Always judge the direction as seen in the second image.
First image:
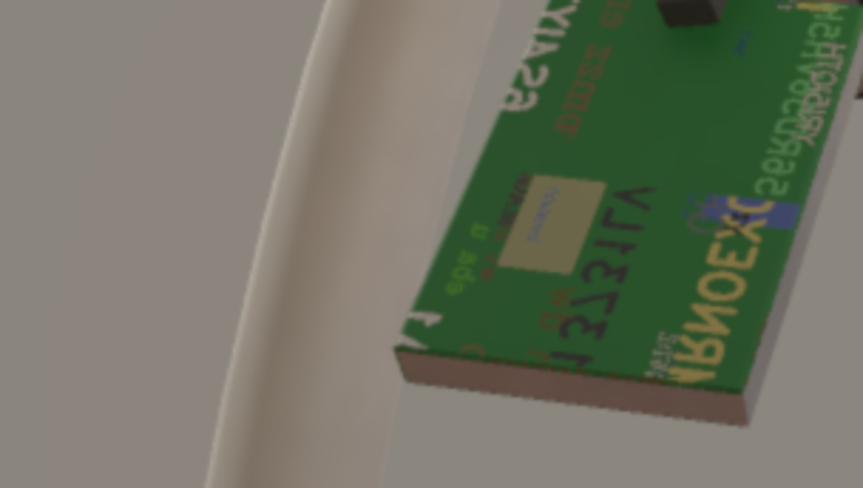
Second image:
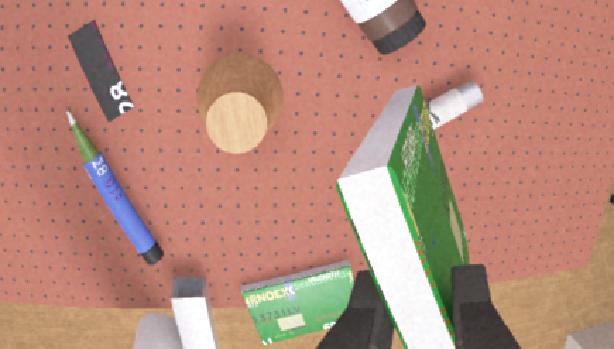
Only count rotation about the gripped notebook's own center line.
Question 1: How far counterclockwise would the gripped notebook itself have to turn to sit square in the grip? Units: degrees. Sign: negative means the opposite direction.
-13
